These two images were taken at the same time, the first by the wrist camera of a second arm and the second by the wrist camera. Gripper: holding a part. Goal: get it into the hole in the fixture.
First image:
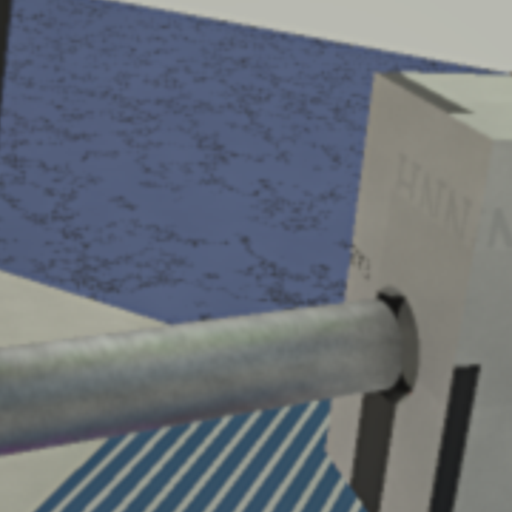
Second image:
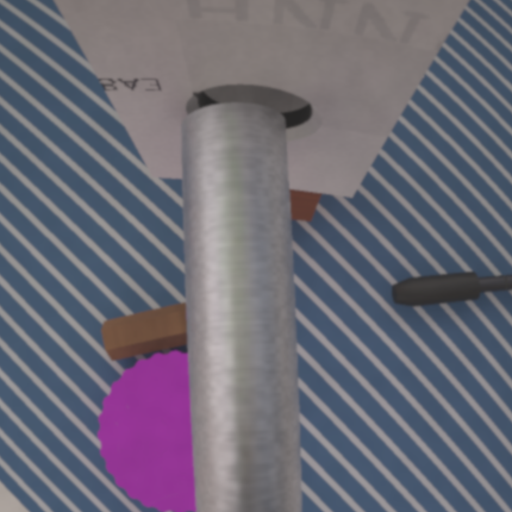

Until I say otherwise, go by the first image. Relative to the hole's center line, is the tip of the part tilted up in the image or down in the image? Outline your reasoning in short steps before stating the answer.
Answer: Tip at (377, 344)
50 mm back along its center line: (68, 391)
If it were straight, that would be at (56, 366)
The difference has a component of 25.7 px down in the image
At about 7.22 px/mm, that's 25.7 / 7.22 = 3.6 mm
Its tail end leans asin(3.6 / 50) = 4° that way, so its tip points up in the image
Answer: Up

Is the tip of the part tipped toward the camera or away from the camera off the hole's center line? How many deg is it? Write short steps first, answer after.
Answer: If it were straight, the part would be seen about 66° from end-on
It's seen about 58° from end-on
Its tail end leans 66 - 58 = 8° toward the camera, so its tip points away from the camera
Answer: 8 degrees away

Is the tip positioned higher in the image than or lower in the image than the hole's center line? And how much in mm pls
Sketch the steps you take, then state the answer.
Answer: Tip at (377, 344), hole at (392, 345)
Gap along the axis ≈ 1.2 mm
Pushed straight in, it lands at (384, 343)
Its miss has a component of 2.1 px up in the image
Scale that way ≈ 6.39 px/mm
Offset = 2.1 / 6.39 = 0.3 mm
Answer: 0.3 mm higher

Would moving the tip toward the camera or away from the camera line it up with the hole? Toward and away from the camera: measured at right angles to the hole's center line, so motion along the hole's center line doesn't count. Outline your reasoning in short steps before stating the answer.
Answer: The first image: tip at (377, 344), hole at (392, 345)
The second image: tip at (233, 125), hole at (253, 115)
Let g be the gap along the axis, d the offset away from the first image's camera, and s the offset downward in the first image
s ≈ -0.3 mm
In the first image it looks 2.3 mm out along the axis: 0.9 g + 0.43 d = 2.3
In the second image it looks -2.6 mm across the axis (right is positive): -0.86 d + 0.52 s = -2.6
Solving: g = 1.2 mm, d = 2.8 mm
Answer: Toward

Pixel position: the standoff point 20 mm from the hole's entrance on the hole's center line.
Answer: (270, 353)

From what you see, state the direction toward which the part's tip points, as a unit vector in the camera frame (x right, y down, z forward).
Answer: [0.88, -0.10, 0.46]

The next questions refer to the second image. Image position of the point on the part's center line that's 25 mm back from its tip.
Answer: (240, 299)

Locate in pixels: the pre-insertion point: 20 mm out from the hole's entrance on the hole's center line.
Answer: (236, 253)

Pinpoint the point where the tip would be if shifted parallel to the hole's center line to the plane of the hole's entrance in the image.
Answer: (234, 117)

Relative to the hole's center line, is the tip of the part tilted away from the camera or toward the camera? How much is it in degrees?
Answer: 1 degree away
